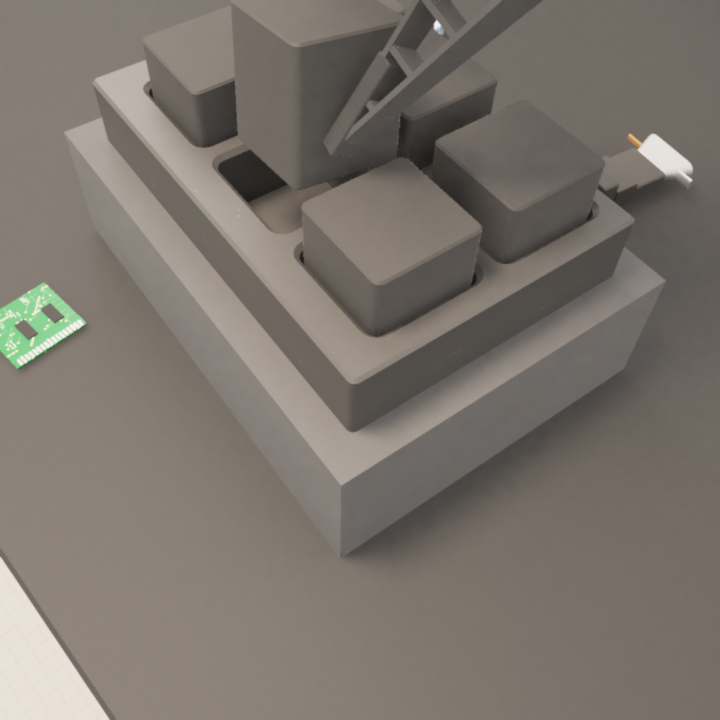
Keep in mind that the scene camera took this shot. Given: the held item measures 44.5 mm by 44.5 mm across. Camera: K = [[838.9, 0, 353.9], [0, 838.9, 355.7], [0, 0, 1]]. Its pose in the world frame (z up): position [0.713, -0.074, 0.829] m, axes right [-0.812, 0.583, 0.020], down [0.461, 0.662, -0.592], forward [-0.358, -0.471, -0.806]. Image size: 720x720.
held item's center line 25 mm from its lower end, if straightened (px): (315, 92)

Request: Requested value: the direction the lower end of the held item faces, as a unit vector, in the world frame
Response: [0.13, 0.13, -0.98]
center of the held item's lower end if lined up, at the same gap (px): (296, 146)

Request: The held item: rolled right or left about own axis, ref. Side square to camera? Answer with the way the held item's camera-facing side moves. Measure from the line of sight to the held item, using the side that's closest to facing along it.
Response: right

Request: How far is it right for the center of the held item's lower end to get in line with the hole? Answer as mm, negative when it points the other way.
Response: -7

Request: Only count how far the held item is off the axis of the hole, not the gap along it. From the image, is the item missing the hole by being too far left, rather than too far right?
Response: No
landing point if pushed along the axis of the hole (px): (317, 174)
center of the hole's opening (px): (297, 172)
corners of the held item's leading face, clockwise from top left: (238, 137), (334, 112), (396, 160), (296, 191)

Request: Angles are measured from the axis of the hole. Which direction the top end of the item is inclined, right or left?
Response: It is inclined to the right.

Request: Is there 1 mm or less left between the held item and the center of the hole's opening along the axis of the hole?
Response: no
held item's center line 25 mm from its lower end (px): (317, 85)

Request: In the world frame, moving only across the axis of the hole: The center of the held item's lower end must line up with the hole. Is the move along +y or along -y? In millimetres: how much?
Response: 5 mm -y
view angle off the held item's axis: 61 deg

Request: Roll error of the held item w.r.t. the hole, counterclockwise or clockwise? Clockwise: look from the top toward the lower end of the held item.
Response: clockwise

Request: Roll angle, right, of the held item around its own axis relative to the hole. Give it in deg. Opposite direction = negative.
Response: -3

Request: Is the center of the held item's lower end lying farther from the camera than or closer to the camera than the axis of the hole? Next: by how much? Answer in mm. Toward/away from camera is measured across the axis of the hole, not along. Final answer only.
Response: 1 mm closer

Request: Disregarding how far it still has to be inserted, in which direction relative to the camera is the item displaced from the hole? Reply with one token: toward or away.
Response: toward
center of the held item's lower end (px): (316, 148)

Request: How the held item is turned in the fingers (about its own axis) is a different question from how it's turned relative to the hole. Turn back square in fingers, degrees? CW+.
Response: +5°

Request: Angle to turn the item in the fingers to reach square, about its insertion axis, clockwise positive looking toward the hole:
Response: +5°

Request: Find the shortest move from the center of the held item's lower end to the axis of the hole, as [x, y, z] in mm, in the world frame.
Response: [5.4, -5.0, 0.0]

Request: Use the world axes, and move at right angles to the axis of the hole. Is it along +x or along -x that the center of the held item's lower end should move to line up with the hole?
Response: +x
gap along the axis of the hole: 12 mm

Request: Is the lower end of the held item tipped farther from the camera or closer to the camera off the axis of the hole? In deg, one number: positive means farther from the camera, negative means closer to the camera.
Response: -11

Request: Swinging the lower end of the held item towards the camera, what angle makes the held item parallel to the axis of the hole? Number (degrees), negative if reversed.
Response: -11
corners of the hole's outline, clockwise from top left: (212, 161), (314, 117), (384, 183), (279, 234)
